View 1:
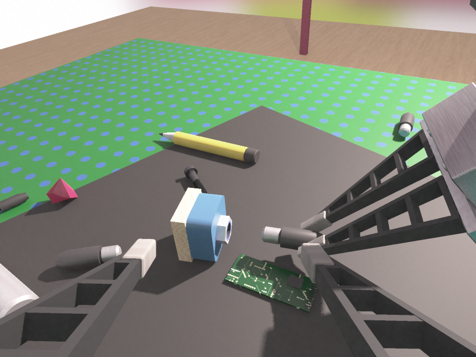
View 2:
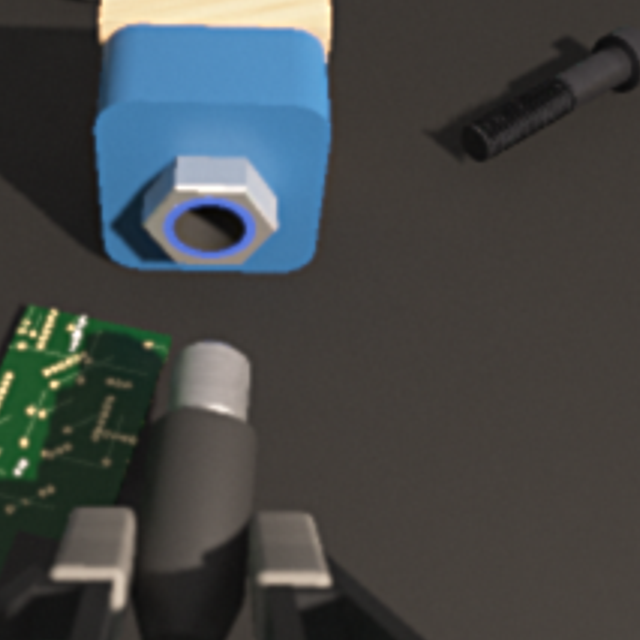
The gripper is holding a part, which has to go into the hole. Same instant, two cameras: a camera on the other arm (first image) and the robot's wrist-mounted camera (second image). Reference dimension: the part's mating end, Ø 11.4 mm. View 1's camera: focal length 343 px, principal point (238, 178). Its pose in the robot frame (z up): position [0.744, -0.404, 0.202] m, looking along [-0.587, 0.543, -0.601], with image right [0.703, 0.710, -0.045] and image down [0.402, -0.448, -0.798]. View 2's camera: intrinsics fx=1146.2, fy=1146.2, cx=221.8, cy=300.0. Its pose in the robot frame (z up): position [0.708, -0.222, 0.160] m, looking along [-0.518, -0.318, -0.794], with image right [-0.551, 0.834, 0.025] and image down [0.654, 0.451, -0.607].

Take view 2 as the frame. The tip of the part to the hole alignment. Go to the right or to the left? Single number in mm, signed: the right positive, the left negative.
-0.9
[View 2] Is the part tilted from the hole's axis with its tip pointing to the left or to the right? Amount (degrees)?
right, 4°
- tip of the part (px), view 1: (262, 233)
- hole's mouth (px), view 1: (228, 230)
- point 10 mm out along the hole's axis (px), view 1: (241, 232)
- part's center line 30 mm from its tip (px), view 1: (304, 240)
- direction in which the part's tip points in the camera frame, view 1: [-0.96, -0.11, 0.28]
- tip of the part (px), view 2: (212, 357)
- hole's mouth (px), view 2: (209, 228)
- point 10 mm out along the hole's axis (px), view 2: (208, 277)
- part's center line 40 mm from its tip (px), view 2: (184, 611)
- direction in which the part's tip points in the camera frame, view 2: [0.08, -0.77, 0.64]
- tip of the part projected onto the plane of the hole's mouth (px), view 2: (215, 228)
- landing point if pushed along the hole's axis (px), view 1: (229, 229)
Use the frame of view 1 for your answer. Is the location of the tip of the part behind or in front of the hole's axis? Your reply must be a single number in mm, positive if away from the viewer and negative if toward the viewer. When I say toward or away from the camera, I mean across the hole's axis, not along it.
+0.5
